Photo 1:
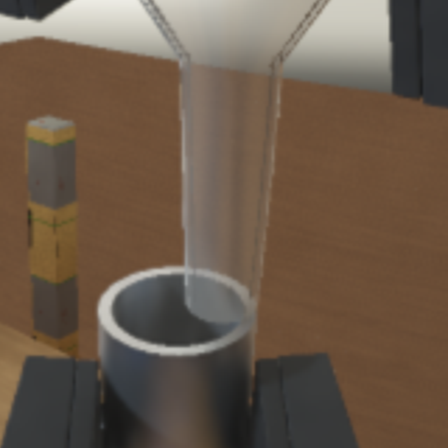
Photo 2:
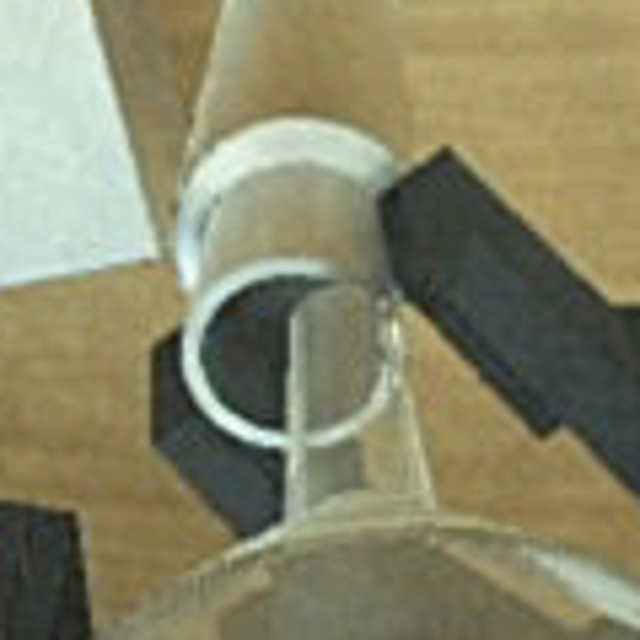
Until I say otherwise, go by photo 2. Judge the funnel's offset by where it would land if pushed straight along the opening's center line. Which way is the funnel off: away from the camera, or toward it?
toward

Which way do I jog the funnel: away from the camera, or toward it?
away

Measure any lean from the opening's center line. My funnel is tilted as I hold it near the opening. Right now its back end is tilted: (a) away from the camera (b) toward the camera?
a

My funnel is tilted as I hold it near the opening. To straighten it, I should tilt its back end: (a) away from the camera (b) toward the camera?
b

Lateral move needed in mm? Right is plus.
-3.8 mm

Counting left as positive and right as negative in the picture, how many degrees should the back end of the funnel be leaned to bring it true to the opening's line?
3°

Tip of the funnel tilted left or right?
Left

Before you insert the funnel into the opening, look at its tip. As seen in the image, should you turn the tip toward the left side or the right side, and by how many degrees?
The right side, 3 degrees
